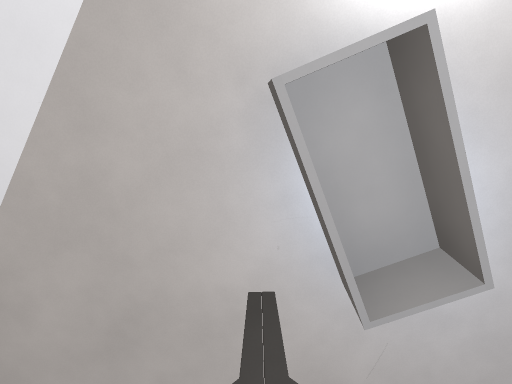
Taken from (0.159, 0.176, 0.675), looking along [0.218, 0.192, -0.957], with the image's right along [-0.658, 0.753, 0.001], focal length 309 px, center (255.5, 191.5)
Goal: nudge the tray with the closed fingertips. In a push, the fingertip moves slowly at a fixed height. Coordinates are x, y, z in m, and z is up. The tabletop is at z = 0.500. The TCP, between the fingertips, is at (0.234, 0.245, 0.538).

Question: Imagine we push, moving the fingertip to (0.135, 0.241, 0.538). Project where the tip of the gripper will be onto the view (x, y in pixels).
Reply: (402, 155)

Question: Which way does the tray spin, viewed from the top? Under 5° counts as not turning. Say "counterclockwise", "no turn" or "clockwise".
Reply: clockwise

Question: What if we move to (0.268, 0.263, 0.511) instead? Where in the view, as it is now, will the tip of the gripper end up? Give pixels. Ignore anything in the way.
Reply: (246, 325)

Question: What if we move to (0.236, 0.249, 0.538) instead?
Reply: (265, 309)

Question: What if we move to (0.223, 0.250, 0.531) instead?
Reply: (281, 286)

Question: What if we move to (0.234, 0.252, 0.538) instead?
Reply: (272, 310)

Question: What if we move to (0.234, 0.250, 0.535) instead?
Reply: (268, 304)

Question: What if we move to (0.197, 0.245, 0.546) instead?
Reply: (314, 263)

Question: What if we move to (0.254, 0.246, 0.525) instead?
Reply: (240, 312)
